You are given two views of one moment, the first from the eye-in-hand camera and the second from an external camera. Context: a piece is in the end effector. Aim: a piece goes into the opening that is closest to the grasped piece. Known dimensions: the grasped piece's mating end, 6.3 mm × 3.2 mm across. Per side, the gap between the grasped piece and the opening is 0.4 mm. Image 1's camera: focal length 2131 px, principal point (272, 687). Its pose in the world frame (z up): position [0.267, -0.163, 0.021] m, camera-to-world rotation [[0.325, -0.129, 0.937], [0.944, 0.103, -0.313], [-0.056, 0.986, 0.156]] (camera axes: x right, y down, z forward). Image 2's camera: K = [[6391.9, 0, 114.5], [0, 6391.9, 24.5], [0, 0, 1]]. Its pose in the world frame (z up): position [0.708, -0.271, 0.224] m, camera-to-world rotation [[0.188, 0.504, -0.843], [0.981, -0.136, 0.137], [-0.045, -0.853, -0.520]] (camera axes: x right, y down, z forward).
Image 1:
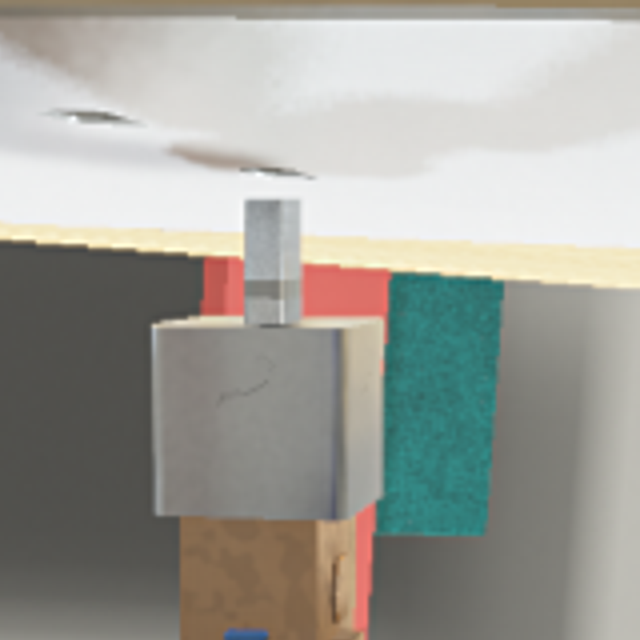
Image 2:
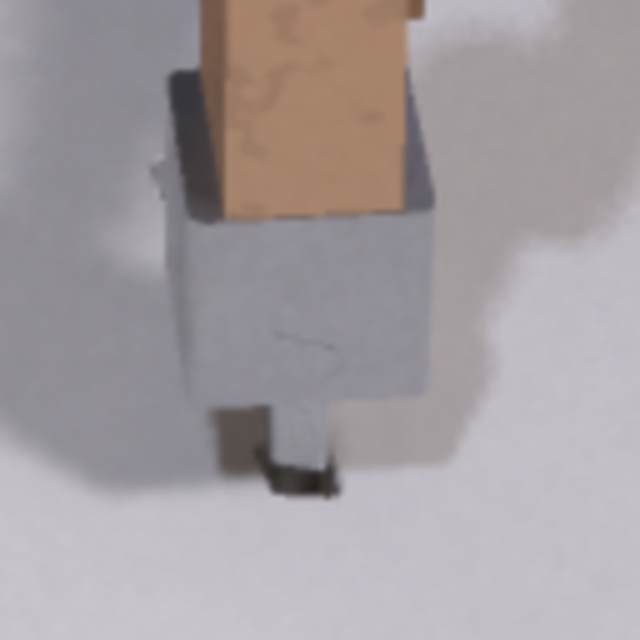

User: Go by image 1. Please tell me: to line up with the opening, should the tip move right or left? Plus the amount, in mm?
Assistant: 0.2 mm right
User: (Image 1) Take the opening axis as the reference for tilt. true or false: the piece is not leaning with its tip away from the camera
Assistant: true
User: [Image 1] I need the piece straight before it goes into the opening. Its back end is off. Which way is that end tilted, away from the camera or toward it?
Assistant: Away from the camera.
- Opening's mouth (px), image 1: (275, 173)
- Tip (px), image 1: (271, 198)
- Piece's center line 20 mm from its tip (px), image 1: (270, 485)
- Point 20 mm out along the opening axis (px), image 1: (259, 461)
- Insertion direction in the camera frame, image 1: [0.06, -0.99, -0.16]
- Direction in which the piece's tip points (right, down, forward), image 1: [0.00, -0.98, -0.21]
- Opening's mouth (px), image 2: (297, 464)
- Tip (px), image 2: (293, 438)
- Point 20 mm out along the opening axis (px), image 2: (286, 174)
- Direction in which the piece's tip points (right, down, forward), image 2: [0.00, 0.82, 0.58]
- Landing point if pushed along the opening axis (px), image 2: (294, 463)
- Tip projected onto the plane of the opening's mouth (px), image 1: (273, 173)
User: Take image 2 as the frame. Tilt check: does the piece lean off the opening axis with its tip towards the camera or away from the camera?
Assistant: Away
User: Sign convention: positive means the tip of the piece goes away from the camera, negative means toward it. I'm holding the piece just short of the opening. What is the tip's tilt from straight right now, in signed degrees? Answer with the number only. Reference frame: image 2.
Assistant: 3.8
